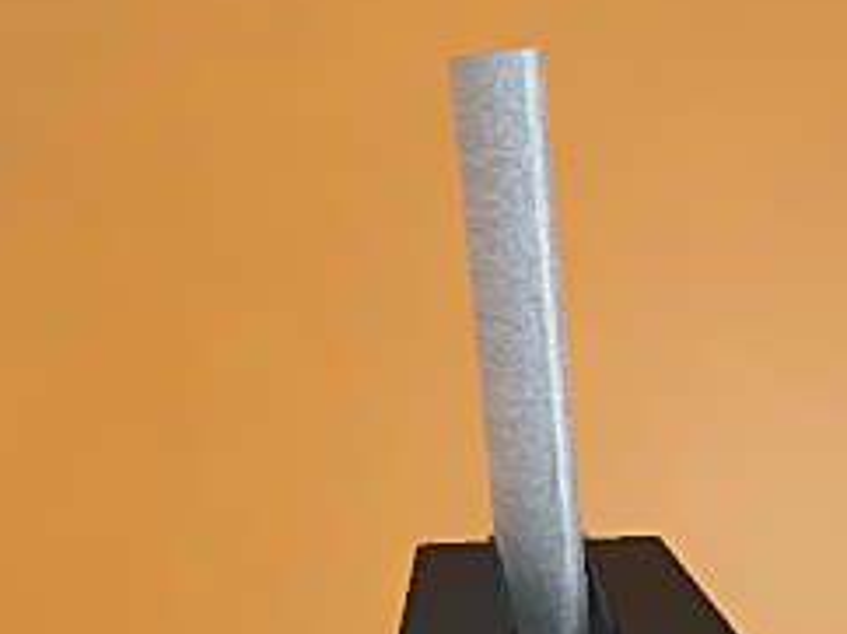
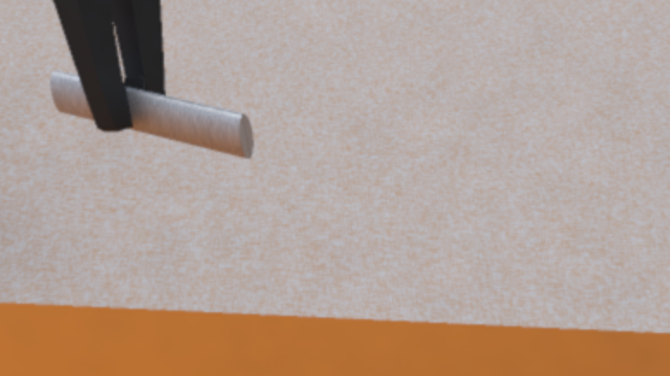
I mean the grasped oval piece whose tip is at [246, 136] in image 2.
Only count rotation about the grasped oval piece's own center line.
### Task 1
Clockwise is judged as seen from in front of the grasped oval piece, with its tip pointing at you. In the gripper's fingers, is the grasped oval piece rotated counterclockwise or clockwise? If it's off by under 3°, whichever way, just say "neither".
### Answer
Counterclockwise
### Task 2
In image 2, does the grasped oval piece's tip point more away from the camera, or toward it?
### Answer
Toward
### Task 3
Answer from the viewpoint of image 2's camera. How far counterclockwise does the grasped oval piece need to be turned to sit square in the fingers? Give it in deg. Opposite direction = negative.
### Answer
-12
